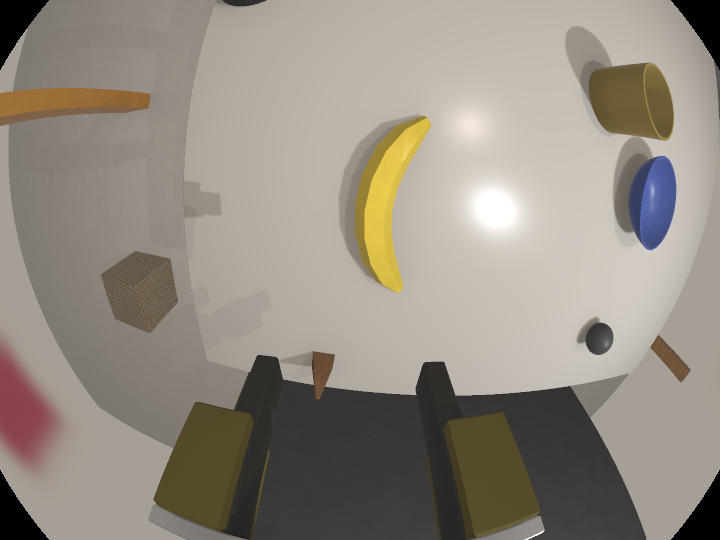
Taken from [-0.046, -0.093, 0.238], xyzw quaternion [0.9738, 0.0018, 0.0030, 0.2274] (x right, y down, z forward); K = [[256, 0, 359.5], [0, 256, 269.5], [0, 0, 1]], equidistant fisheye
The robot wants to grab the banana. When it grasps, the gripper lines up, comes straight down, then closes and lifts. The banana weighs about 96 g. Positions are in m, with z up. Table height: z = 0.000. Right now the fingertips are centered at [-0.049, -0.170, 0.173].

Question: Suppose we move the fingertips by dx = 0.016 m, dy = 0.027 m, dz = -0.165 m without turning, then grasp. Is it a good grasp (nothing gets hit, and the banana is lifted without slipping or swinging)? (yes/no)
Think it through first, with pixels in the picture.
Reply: Open fingertips: [343, 205] and [401, 208]
Their height above the table: 0.008 m
Way in: clear.
The fingers overlap it by 0.021 m from their tips.
Width at the pads: 0.034 m
Once gripped, the pads press on it about 5° from head-on.
Weight: about 96 g
Center of mass: [383, 208], 0.009 m horizontally from the middle of where it's gripped
The pads can hold that.
Answer: yes

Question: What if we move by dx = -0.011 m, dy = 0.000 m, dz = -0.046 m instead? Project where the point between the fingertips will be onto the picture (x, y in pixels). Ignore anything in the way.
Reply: [332, 307]

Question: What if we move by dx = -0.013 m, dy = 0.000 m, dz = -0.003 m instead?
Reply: [317, 368]

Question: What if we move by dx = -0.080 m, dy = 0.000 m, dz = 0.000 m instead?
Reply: [176, 357]

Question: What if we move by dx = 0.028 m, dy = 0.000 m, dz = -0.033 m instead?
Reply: [408, 321]
